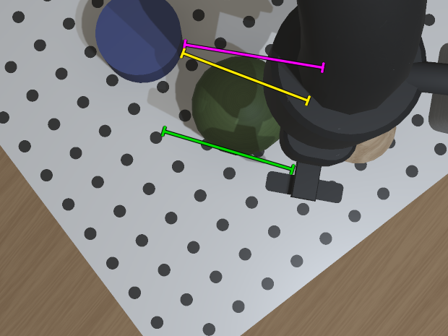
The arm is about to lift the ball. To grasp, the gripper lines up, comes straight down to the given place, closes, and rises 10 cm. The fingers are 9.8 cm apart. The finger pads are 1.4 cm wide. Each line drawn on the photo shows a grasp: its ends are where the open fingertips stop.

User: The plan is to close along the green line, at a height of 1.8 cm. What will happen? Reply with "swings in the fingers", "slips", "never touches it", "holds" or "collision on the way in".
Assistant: slips
